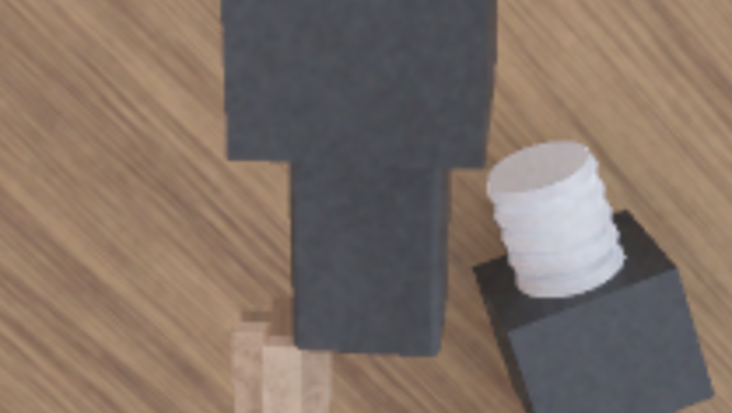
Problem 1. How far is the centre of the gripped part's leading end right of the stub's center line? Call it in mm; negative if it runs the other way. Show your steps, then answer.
Leading end at x=373, y=320, stub at x=282, y=316
Gap along the axis ≈ 1.0 mm
Pushed straight on, it lands at x=372, y=329
Its miss has a component of 90.4 px right
Scale that way ≈ 10.27 px/mm
Offset = 90.4 / 10.27 = 8.8 mm
Answer: 8.8
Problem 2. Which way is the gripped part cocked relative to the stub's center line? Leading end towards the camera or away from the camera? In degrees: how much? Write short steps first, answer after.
Leading end at x=373, y=320
30 mm back along its center line: x=370, y=23
If it were straight, that would be at x=381, y=23
The difference has a component of 0.1 px towards the camera
At about 3.27 px/mm, that's 0.1 / 3.27 = 0.0 mm
Its tail end leans asin(0.0 / 30) = 0° that way
Answer: 0°
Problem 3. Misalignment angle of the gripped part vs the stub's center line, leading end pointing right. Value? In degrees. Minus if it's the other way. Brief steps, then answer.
Leading end at x=373, y=320
30 mm back along its center line: x=370, y=23
If it were straight, that would be at x=381, y=23
The difference has a component of 10.8 px left
At about 11.06 px/mm, that's 10.8 / 11.06 = 1.0 mm
Its tail end leans asin(1.0 / 30) = 2° that way, so its leading end points right
Answer: 2
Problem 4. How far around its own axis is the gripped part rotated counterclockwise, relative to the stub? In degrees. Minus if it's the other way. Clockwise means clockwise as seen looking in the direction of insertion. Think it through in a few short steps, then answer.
Across its leading end, its midline runs from x=302, y=316 to x=444, y=324
Matched to the stub, that would run from x=301, y=322 to x=444, y=318
So it's rolled about 9° clockwise
Answer: -9
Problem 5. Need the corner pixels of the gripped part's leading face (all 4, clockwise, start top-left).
x=313, y=284, x=449, y=291, x=439, y=360, x=291, y=351
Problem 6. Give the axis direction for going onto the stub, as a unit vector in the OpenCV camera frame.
[-0.02, 0.95, 0.31]
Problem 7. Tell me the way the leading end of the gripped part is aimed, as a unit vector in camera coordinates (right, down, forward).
[0.02, 0.95, 0.31]
